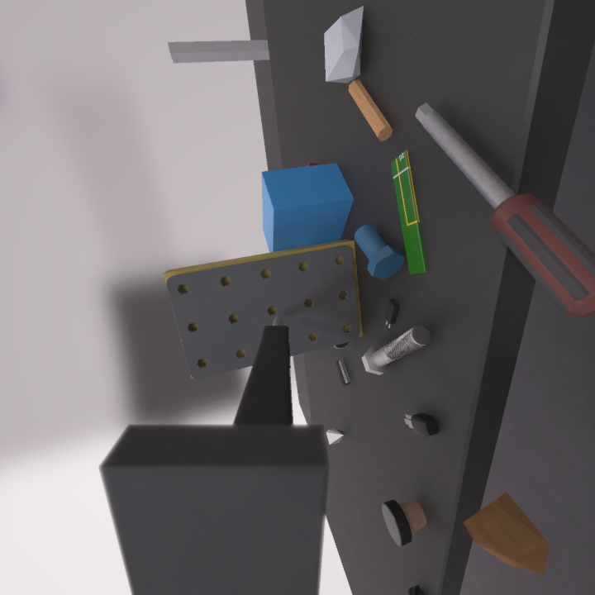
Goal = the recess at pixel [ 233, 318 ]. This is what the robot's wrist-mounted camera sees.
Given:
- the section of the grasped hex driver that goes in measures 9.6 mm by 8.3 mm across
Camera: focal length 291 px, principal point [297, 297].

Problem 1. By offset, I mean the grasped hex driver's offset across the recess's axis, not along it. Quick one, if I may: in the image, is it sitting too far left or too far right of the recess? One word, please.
right
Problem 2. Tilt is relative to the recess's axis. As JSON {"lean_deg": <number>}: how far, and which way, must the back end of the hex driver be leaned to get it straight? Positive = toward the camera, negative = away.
{"lean_deg": -10.2}
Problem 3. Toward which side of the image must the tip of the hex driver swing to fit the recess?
Left
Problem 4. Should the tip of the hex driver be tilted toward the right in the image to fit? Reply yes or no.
no
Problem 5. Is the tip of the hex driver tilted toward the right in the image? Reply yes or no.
yes
